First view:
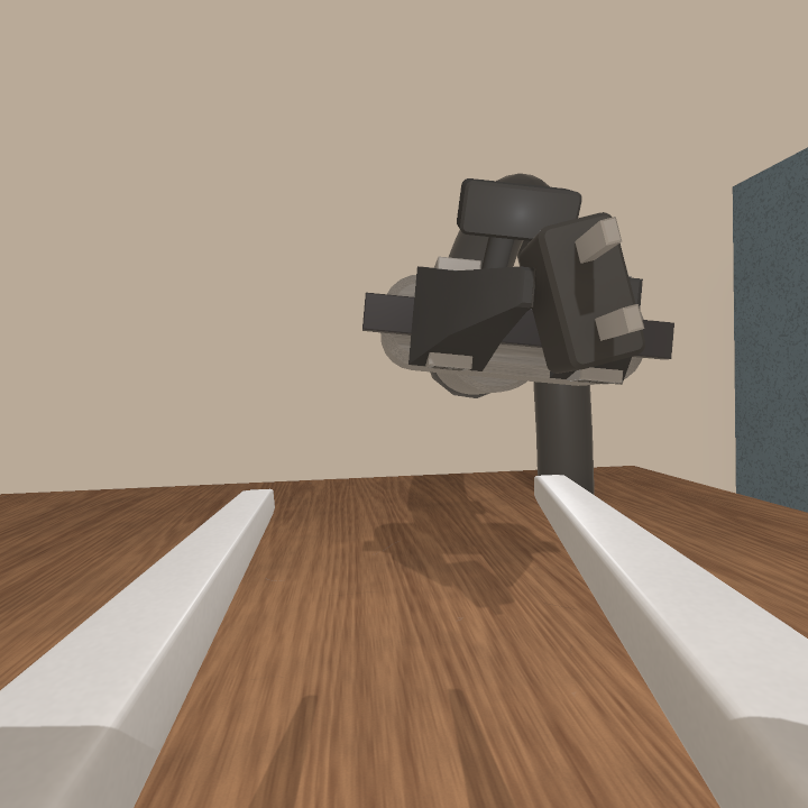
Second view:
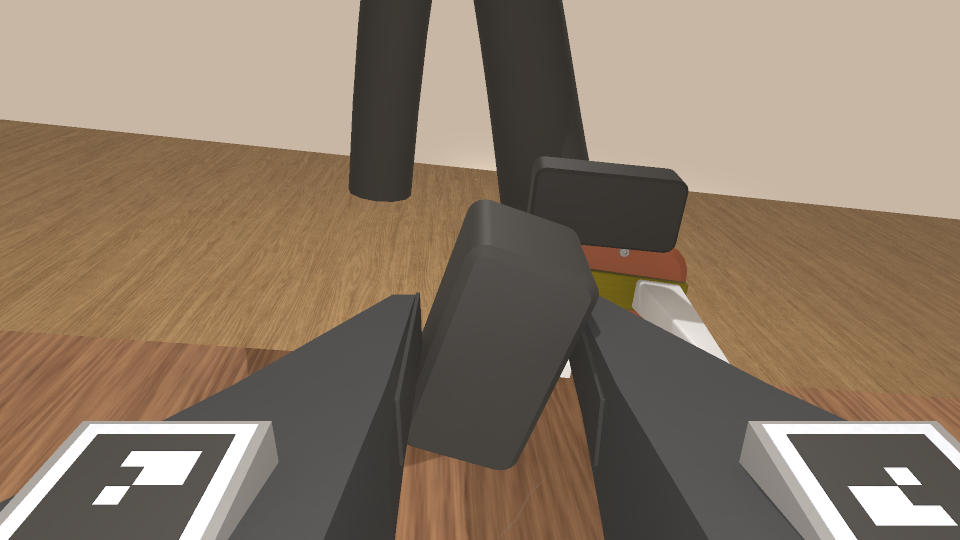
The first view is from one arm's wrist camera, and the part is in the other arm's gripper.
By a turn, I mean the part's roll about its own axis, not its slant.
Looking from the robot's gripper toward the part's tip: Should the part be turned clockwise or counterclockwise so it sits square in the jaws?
Counterclockwise

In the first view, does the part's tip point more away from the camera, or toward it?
Toward
